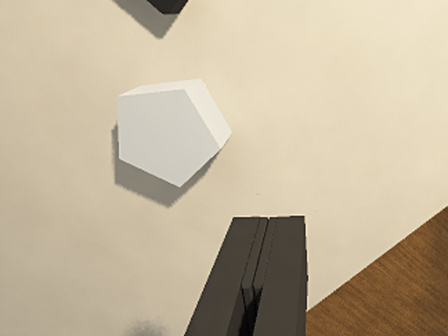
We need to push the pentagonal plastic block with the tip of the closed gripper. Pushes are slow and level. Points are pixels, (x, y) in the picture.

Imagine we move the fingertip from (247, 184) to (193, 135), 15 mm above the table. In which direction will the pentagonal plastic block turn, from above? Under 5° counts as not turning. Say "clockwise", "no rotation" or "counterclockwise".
counterclockwise
